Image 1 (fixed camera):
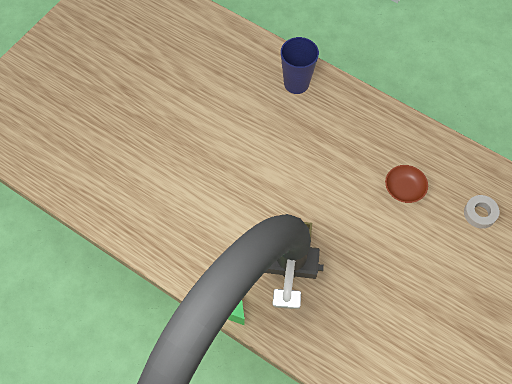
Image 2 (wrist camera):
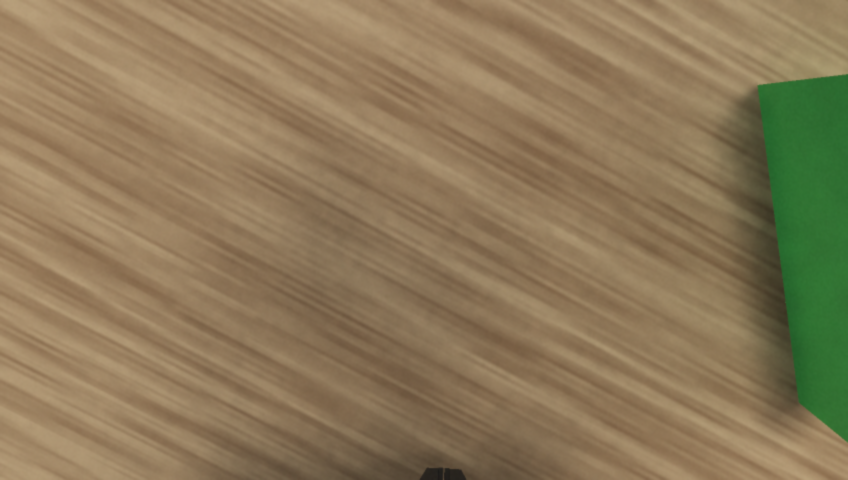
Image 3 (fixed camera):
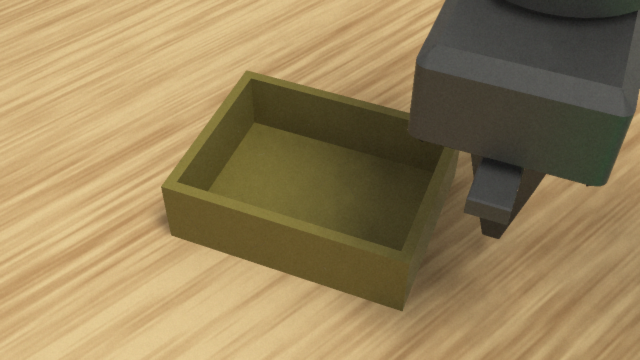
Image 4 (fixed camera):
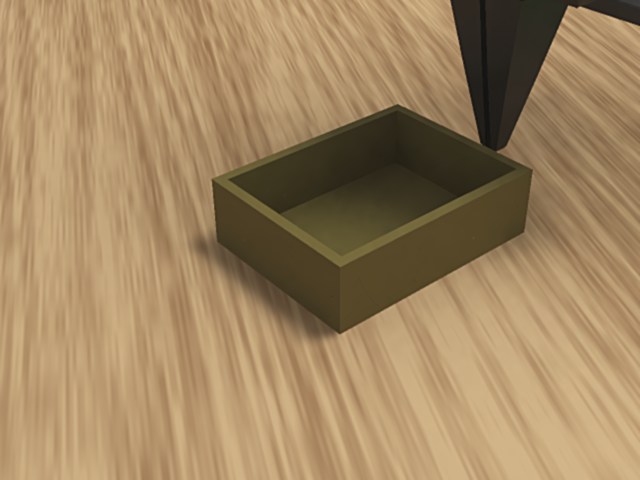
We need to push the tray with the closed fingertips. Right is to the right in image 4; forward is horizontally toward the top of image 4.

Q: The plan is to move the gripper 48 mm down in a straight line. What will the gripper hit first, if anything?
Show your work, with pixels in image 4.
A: Path of the gripper's tip: (493, 146) to (482, 244)
Height above the table: 14 mm to -34 mm
After 15 mm, a finger hits the table at (496, 176).
Answer: The table
